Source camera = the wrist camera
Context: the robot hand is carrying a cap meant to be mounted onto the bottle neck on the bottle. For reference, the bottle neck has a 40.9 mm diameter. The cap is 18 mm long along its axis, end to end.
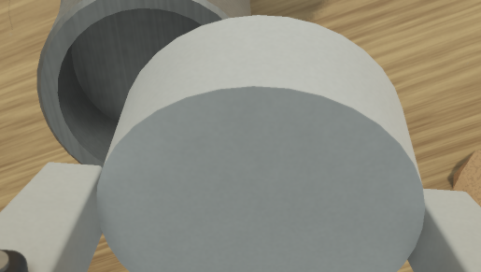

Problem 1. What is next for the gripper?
Tilt the cap's tail end 8 deg to the right and 6 deg nearer to the camera, pivoting on its leading end. Move the cap 18.3 mm to the left and 2.9 mm nearer to the camera. Then push it straight on.
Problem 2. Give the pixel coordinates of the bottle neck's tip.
(153, 101)
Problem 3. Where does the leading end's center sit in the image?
(261, 149)
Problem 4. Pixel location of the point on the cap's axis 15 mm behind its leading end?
(259, 211)
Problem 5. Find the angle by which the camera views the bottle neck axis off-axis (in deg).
28 deg
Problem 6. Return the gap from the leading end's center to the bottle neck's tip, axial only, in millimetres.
13.9 mm
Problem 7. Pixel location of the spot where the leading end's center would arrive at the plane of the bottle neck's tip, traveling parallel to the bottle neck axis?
(253, 109)
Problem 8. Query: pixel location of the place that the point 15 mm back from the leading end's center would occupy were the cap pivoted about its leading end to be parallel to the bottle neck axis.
(273, 203)
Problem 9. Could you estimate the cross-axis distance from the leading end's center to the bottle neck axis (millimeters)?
18.6 mm
